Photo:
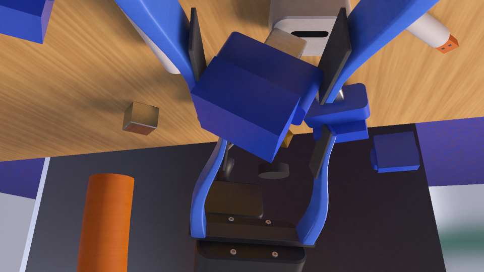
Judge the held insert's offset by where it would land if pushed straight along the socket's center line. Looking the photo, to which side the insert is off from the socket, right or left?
Left
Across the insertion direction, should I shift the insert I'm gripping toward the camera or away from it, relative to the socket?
I should shift it away from the camera.
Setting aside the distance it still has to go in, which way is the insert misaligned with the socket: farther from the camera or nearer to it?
Nearer
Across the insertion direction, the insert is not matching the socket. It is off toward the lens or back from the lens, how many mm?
Toward the lens, 6 mm.
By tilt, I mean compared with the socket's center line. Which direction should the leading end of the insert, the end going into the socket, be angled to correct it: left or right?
left
